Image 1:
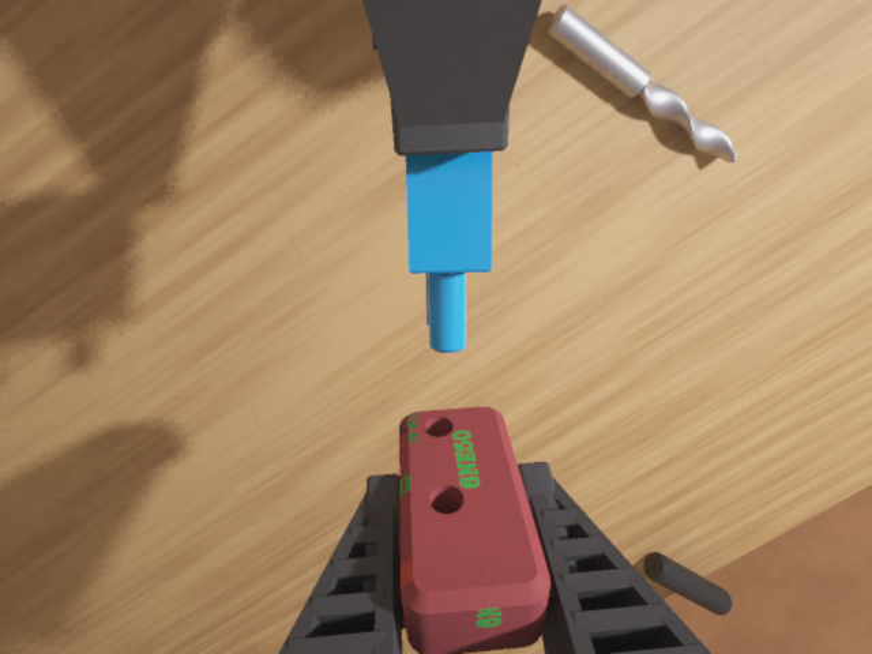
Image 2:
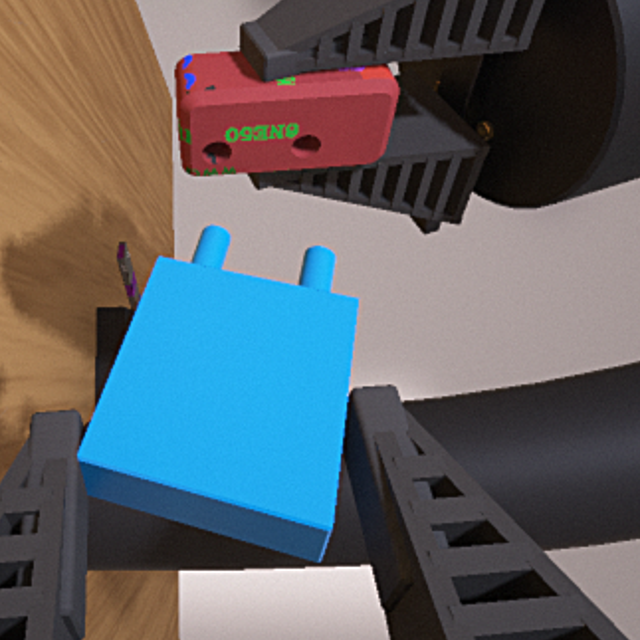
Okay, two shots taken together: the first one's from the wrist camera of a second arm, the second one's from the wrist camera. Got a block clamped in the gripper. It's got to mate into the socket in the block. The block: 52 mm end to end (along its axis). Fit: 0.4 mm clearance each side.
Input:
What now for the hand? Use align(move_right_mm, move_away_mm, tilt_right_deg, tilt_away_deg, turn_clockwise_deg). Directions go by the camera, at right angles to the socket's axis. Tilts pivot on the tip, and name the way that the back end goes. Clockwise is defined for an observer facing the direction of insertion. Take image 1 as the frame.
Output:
align(-1.2, -3.5, -1, -20, -1)
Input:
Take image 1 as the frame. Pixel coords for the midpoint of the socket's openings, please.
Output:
(442, 459)
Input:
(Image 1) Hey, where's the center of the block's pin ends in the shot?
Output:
(443, 336)
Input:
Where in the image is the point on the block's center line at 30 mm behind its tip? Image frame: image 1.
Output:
(441, 168)
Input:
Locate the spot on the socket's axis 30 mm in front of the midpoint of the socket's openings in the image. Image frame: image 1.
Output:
(437, 340)
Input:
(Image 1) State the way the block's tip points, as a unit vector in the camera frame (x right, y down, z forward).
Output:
[0.02, 0.98, 0.19]
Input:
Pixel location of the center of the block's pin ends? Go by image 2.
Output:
(267, 244)
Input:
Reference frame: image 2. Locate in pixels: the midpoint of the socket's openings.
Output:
(261, 149)
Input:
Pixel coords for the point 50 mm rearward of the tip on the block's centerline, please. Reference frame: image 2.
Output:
(201, 499)
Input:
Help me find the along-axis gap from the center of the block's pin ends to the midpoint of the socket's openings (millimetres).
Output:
29 mm
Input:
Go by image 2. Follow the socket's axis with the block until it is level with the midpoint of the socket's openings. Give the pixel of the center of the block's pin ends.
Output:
(246, 146)
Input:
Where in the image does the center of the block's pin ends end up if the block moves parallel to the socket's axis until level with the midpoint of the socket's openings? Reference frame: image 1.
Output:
(447, 447)
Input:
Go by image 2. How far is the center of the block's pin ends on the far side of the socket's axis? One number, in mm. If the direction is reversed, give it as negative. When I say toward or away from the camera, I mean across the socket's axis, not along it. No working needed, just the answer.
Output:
-2
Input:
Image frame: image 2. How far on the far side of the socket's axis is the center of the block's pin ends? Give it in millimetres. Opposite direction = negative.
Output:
-2
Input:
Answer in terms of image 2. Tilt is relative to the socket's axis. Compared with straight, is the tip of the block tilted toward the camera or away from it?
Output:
The tip is tilted 7° away from the camera.
